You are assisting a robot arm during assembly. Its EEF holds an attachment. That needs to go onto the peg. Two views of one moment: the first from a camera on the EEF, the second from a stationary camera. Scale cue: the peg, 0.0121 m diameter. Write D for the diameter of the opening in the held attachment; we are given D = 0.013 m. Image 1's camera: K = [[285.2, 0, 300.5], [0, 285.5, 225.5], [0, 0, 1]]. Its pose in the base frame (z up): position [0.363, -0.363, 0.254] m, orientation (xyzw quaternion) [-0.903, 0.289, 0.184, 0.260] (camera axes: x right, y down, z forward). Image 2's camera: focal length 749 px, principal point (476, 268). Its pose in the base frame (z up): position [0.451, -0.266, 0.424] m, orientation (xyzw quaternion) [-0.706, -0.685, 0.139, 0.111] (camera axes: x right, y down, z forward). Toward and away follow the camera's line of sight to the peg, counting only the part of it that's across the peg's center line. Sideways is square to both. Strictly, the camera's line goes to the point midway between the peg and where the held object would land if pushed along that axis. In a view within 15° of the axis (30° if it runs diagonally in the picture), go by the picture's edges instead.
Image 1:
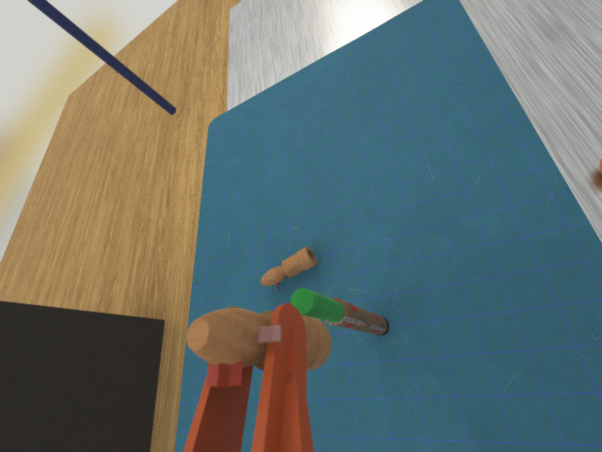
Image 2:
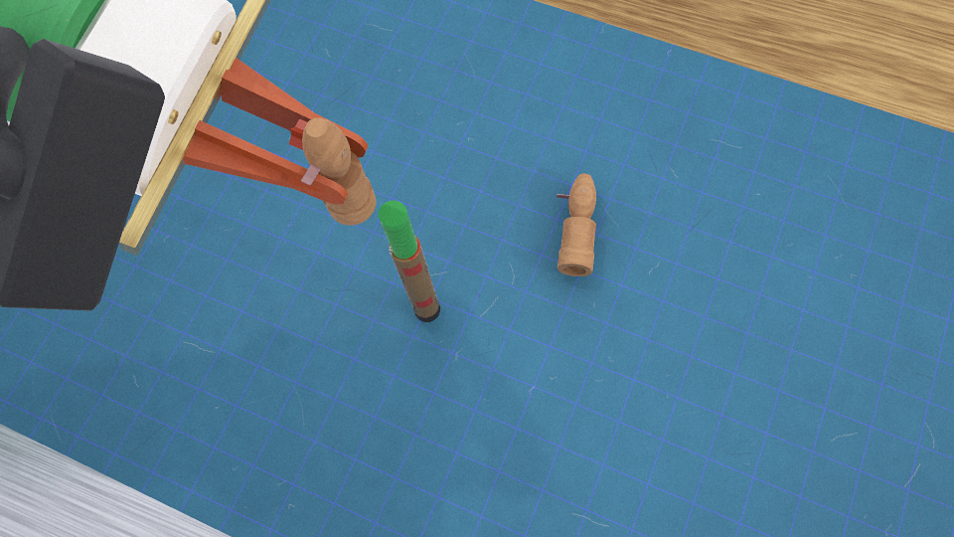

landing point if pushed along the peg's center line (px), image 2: (352, 203)
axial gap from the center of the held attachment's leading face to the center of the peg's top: 0.2 mm
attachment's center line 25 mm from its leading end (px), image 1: (277, 340)
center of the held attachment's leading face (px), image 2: (352, 203)
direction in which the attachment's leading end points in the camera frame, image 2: [0.04, 0.35, 0.94]
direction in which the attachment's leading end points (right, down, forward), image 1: [0.48, 0.36, 0.80]

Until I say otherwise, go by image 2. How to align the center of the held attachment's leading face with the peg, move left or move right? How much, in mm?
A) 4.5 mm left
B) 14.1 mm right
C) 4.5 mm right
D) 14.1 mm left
B

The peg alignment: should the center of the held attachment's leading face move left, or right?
right
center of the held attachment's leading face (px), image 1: (309, 342)
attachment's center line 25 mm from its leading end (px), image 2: (339, 176)

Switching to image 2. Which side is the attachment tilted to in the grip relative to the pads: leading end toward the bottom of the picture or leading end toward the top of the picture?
up
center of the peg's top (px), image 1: (301, 301)
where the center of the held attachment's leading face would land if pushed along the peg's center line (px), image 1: (309, 342)

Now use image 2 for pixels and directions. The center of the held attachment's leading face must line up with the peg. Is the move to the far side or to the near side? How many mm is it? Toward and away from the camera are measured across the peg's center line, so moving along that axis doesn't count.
11.4 mm to the near side

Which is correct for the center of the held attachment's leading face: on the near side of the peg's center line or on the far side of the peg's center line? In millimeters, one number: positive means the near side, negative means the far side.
-11.4
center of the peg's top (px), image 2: (392, 213)

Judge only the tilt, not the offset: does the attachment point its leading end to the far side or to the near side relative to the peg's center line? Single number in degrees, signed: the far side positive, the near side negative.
0
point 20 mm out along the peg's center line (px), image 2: (385, 192)
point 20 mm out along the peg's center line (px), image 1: (277, 293)
